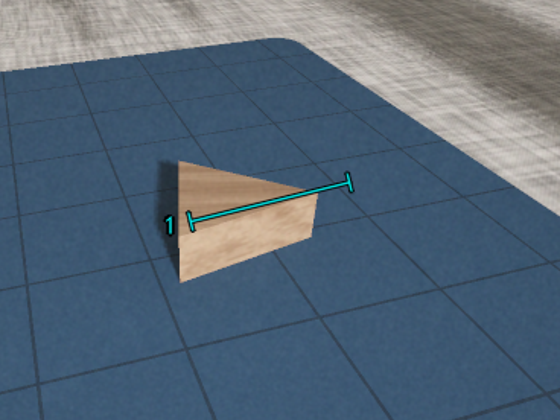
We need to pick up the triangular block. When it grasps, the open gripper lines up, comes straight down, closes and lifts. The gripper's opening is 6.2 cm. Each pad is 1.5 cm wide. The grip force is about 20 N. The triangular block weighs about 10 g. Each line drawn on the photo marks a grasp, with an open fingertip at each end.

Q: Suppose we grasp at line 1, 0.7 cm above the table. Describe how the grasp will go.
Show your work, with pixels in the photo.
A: Open fingertips: (190, 221) and (349, 182)
Way in: a finger hits the triangular block at (180, 210).
Answer: A finger hits the triangular block on the way in.
